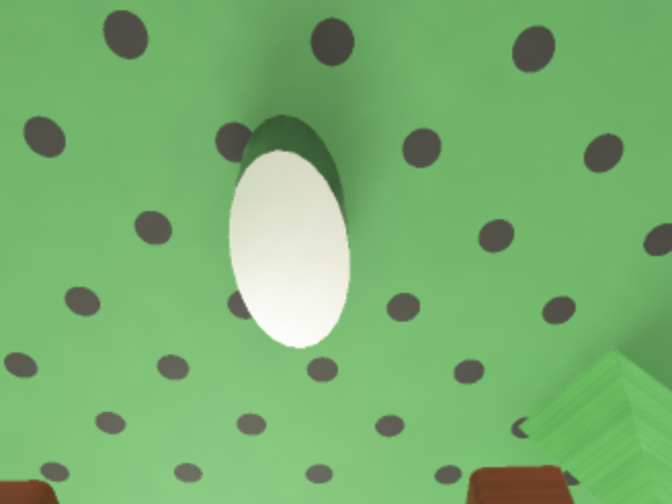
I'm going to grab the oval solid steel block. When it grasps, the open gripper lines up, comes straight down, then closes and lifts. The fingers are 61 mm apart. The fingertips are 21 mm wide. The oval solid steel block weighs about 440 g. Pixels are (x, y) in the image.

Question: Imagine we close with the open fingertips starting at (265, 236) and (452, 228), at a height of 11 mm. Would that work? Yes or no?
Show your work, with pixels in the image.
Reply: Way in: a finger hits the oval solid steel block at (229, 233).
Answer: No
